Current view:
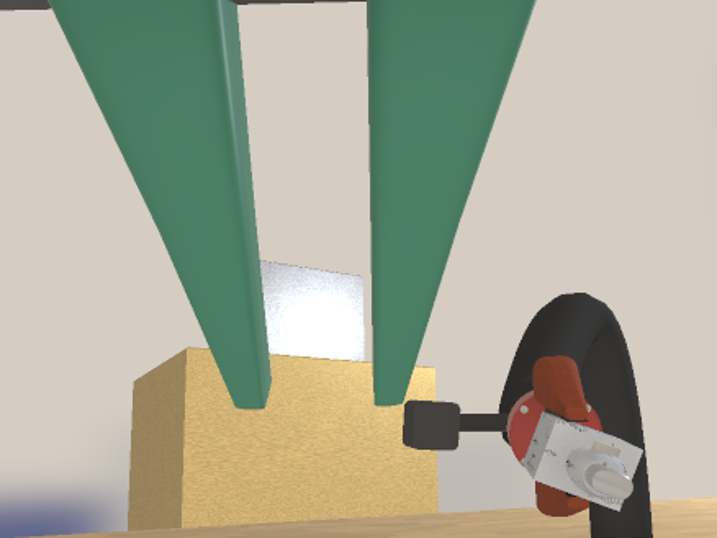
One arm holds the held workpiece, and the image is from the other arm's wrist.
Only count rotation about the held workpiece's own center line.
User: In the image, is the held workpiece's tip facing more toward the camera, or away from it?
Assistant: Toward

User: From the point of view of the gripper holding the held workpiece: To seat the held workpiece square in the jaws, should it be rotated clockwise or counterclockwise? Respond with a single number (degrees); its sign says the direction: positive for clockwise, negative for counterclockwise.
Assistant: +21

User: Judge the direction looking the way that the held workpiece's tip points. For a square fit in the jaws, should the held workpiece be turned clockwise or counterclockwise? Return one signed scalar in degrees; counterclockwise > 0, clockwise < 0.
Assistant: -21

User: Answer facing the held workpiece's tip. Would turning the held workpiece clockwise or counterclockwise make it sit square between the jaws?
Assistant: Counterclockwise

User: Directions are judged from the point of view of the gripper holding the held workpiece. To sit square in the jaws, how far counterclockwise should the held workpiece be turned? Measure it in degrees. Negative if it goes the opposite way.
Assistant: -21
